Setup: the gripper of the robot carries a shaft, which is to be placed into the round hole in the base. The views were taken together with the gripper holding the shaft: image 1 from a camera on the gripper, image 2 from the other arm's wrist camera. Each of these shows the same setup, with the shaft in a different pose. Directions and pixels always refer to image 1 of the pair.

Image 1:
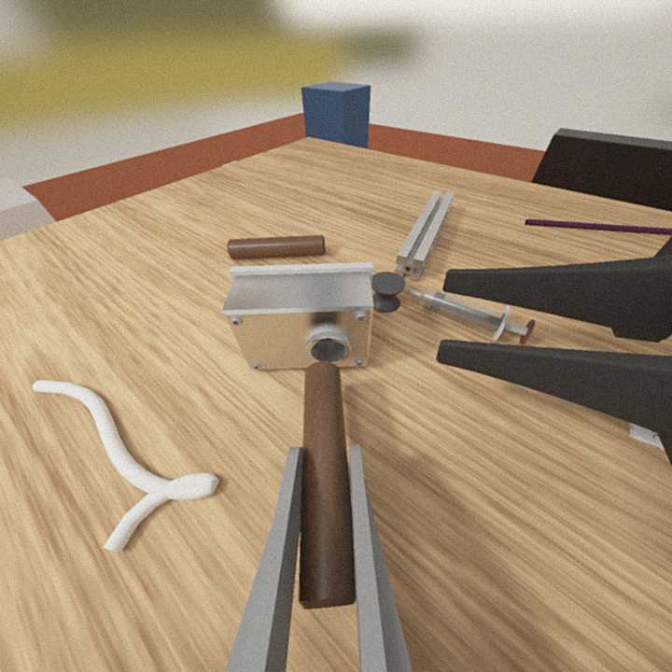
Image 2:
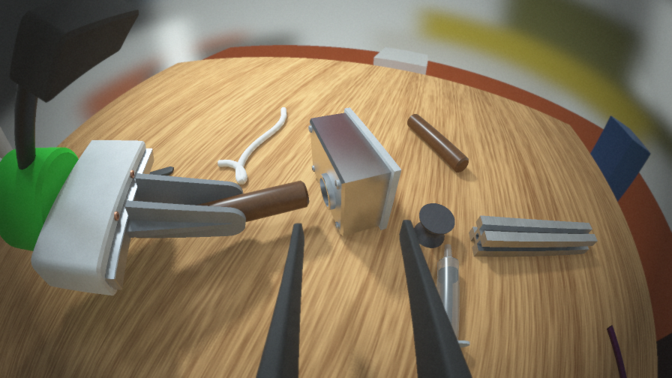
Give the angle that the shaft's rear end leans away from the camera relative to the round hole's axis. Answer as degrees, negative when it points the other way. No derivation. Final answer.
-3
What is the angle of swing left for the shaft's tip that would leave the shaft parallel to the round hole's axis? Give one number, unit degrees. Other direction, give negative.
-2
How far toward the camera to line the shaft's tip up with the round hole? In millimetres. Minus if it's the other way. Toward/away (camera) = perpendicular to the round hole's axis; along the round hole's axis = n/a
+0.2
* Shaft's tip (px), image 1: (322, 370)
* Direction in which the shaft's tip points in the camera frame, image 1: [-0.07, -0.72, 0.69]

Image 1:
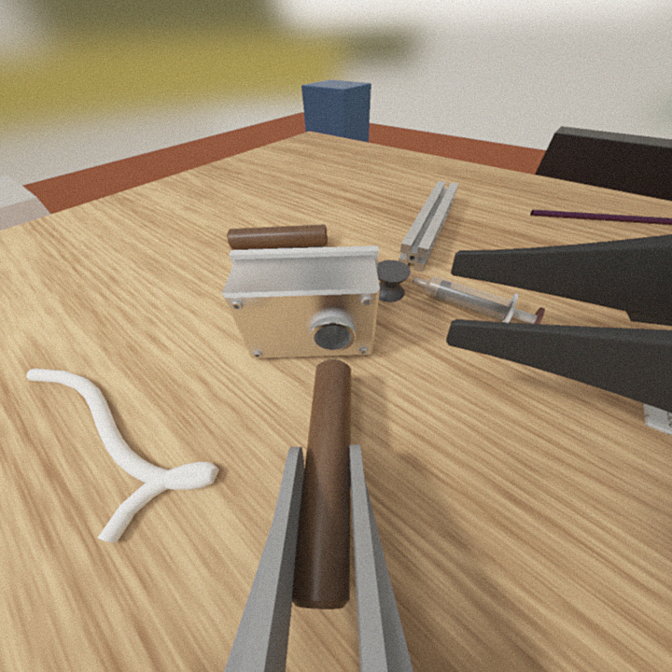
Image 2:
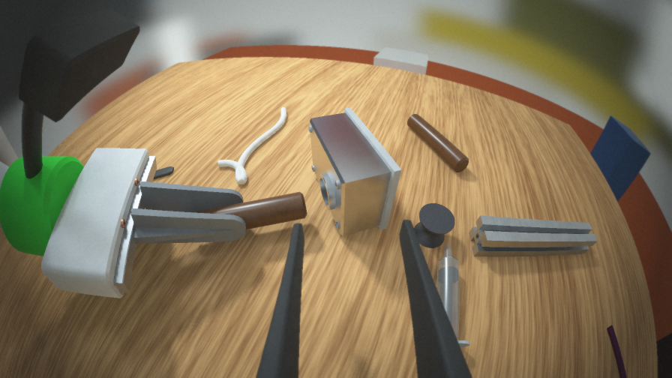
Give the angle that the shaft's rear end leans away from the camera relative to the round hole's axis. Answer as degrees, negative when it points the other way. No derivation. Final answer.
0
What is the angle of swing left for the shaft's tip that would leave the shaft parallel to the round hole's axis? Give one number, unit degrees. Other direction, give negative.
+3
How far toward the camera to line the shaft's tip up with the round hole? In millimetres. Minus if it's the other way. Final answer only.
+6.5
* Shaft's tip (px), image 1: (333, 367)
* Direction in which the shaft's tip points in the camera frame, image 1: [0.03, -0.75, 0.66]

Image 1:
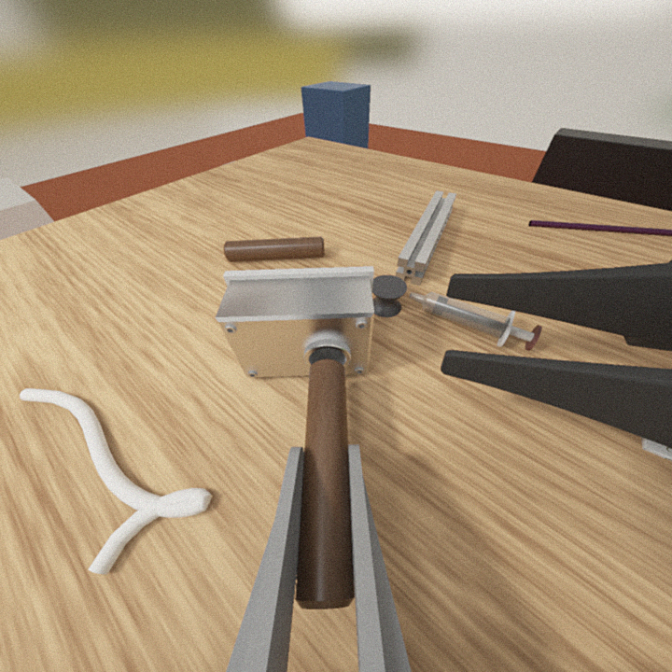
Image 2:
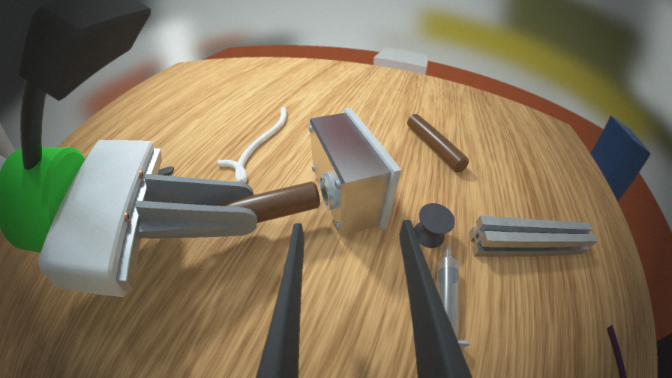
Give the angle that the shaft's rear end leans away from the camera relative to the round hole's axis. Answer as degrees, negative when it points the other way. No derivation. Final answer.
0
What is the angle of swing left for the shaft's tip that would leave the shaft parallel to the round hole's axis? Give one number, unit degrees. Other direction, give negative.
0
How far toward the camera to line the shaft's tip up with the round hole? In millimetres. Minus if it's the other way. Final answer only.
0.0
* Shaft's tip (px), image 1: (327, 367)
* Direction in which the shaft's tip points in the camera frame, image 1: [-0.03, -0.75, 0.66]
